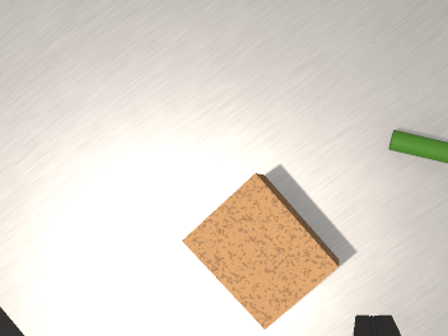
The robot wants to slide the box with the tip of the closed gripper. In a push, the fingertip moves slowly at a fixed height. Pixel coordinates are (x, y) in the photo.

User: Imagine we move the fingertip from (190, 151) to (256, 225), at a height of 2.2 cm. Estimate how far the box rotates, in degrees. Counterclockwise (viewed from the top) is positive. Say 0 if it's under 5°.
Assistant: -11
